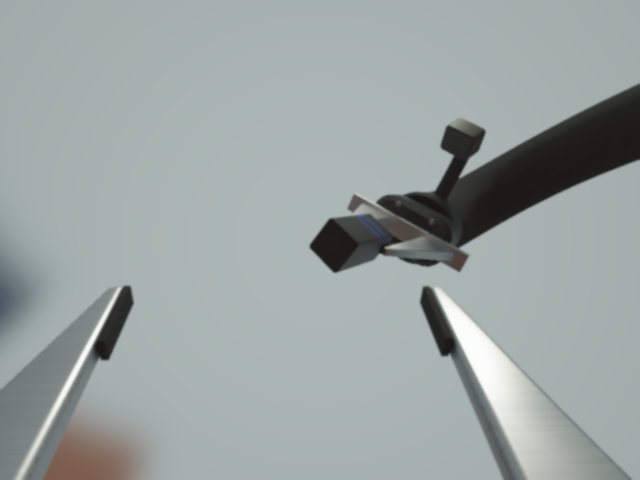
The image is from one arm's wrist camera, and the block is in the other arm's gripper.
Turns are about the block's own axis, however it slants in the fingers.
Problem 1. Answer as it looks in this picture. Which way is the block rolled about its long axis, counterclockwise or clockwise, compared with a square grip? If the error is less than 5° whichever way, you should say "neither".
clockwise
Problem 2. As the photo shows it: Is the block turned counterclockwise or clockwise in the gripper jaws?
clockwise
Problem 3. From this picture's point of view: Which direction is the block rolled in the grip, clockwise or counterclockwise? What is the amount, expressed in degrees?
14° clockwise
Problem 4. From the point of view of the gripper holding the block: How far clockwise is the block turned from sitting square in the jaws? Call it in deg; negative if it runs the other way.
-14
